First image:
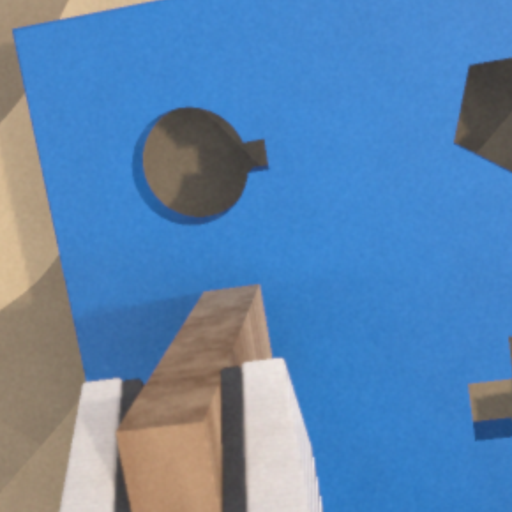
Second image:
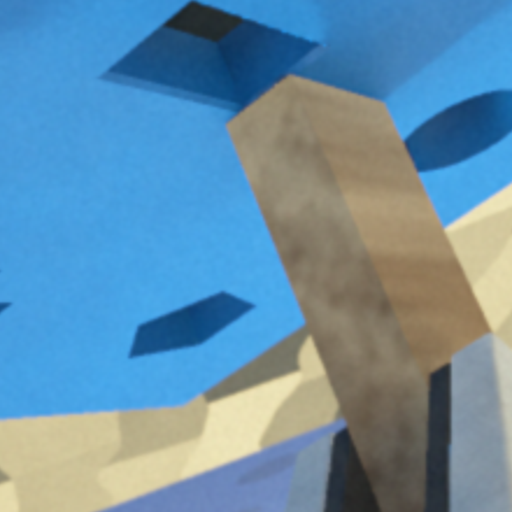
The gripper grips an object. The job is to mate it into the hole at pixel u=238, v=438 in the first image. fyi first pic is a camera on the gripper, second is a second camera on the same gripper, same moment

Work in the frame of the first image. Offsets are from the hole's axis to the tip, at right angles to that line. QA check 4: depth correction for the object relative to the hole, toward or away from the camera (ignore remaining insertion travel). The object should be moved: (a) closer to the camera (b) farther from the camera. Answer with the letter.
b
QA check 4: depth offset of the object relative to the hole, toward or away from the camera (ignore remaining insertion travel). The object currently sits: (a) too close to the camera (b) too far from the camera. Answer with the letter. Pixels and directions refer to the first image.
a
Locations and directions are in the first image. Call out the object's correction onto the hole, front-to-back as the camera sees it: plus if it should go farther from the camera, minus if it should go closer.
+15 mm
